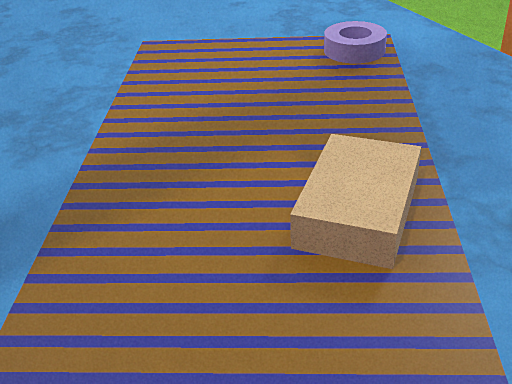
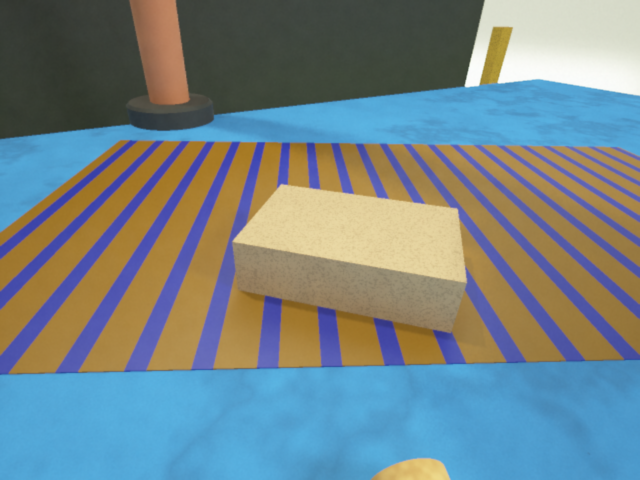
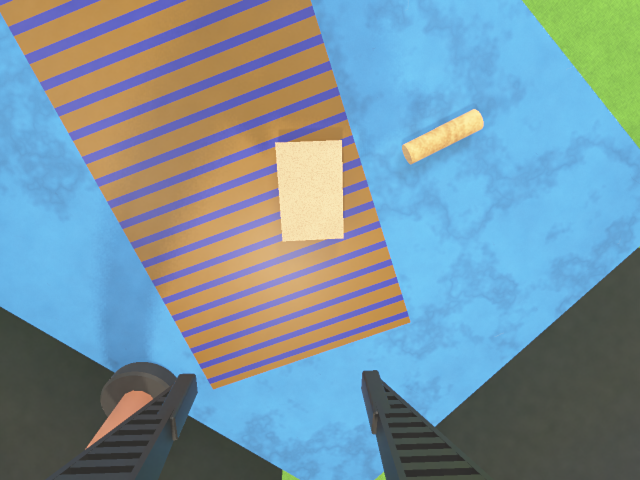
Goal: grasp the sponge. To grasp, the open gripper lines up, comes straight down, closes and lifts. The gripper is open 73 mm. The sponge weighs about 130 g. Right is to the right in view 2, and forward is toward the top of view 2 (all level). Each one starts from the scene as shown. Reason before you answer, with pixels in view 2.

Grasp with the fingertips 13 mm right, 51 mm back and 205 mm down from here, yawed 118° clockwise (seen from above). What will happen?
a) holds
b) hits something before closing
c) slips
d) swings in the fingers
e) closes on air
Open fingertips: (229, 233) and (331, 306)
Their height above the table: 14 mm
Way in: clear.
The fingers overlap it by 13 mm from their tips.
They meet a corner or a slope.
That's too steep for friction to hold.
Answer: c

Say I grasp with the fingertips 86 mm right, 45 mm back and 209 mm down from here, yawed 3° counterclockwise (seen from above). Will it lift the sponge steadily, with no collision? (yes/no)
Open fingertips: (425, 321) and (428, 230)
Their height above the table: 10 mm
Way in: clear.
The fingers overlap it by 17 mm from their tips.
Width at the pads: 62 mm
Once gripped, the pads press on it head-on.
Weight: about 130 g
Center of mass: (353, 247), 37 mm horizontally from the middle of where it's gripped
The pads can hold that.
Answer: yes

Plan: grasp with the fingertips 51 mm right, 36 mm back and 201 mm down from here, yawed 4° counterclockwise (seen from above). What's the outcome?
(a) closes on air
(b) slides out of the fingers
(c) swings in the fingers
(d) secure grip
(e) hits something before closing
Open fingertips: (341, 288) and (365, 207)
Their height above the table: 18 mm
Way in: clear.
The fingers overlap it by 9 mm from their tips.
Width at the pads: 62 mm
Once gripped, the pads press on it head-on.
Weight: about 130 g
Center of mass: (353, 247), 1 mm horizontally from the middle of where it's gripped
The pads can hold that.
Answer: d

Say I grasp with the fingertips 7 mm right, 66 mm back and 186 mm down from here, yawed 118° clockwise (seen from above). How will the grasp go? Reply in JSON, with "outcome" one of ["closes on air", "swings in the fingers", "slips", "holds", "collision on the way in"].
Open fingertips: (203, 213) and (315, 292)
Their height above the table: 34 mm
Way in: clear.
Between the pads: nothing. They close 6 mm short of it.
Answer: {"outcome": "closes on air"}

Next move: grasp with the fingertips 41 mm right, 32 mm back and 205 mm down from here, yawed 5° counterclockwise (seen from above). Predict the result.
Open fingertips: (316, 289) and (344, 209)
Their height above the table: 14 mm
Way in: clear.
The fingers overlap it by 13 mm from their tips.
Width at the pads: 62 mm
Once gripped, the pads press on it head-on.
Weight: about 130 g
Center of mass: (353, 247), 10 mm horizontally from the middle of where it's gripped
The pads can hold that.
Answer: It's held firmly, and lifts cleanly.
